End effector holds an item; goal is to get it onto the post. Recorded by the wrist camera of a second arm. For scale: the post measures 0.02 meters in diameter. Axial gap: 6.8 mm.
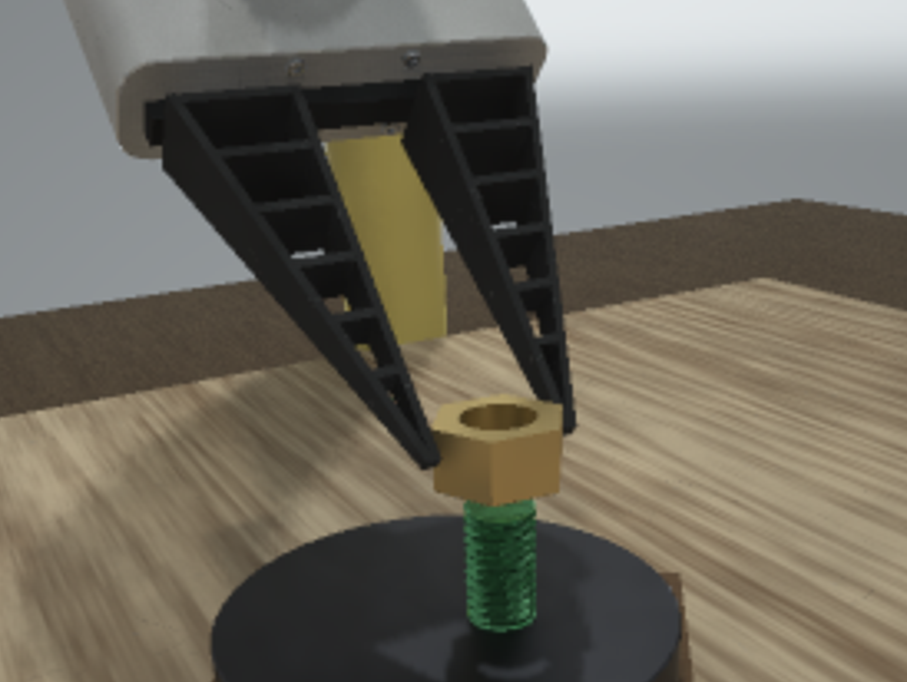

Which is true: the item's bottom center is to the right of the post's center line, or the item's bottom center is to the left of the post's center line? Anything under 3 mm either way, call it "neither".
neither
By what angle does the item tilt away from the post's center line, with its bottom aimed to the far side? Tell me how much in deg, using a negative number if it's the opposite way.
0
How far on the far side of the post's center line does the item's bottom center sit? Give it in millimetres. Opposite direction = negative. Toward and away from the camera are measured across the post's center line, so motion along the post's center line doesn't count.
0
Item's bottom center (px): (499, 479)
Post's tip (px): (499, 503)
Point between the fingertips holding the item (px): (501, 448)
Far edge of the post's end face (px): (499, 490)
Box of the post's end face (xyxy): [465, 490, 533, 517]
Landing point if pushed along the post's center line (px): (499, 503)
